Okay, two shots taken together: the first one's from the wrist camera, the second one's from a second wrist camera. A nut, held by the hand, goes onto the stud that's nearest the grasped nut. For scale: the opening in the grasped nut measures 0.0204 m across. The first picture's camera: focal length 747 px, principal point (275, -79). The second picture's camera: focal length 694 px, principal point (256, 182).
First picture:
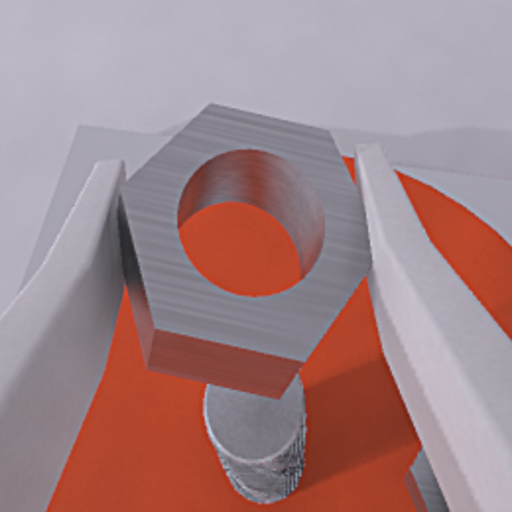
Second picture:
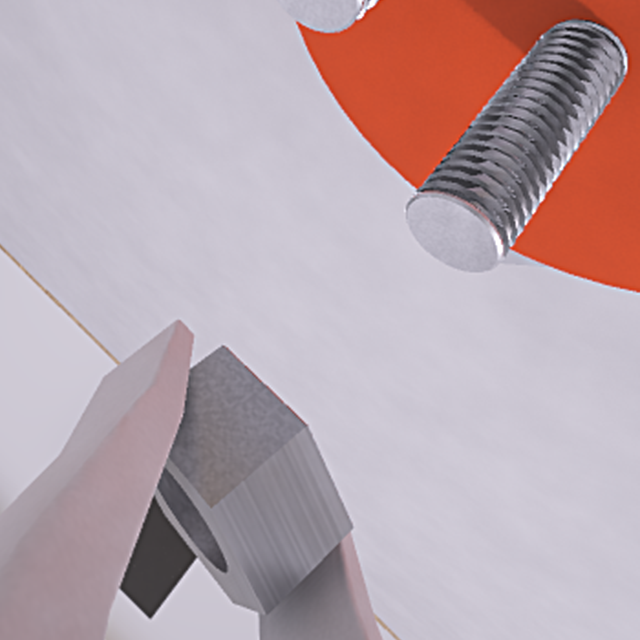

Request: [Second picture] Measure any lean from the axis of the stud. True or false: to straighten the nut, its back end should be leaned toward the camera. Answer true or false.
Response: false

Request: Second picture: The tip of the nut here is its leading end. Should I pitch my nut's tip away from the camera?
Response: No.

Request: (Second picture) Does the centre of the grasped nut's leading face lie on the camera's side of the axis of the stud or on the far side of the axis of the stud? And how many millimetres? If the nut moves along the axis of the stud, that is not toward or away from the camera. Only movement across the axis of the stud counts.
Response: 8 mm to the far side

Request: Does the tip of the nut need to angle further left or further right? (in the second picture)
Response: Further left

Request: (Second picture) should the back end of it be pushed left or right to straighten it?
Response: right
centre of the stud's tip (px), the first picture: (253, 401)
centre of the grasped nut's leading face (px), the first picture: (234, 267)
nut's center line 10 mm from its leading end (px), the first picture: (244, 239)
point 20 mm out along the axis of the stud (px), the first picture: (248, 375)
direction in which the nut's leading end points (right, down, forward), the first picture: [-0.18, 0.71, 0.68]
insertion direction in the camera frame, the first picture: [0.02, 0.69, 0.73]
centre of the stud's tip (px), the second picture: (450, 235)
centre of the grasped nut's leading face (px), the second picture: (269, 439)
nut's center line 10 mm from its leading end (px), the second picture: (220, 480)
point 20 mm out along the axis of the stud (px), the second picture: (392, 314)
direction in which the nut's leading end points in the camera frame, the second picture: [0.75, -0.46, 0.47]
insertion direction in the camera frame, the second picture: [0.62, -0.62, 0.47]
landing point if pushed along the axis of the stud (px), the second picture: (420, 242)
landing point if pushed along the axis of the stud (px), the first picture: (250, 351)

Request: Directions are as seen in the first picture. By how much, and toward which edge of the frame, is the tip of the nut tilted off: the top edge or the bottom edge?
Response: 2.7° toward the bottom edge

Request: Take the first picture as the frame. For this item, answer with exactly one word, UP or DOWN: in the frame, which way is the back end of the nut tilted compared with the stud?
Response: UP
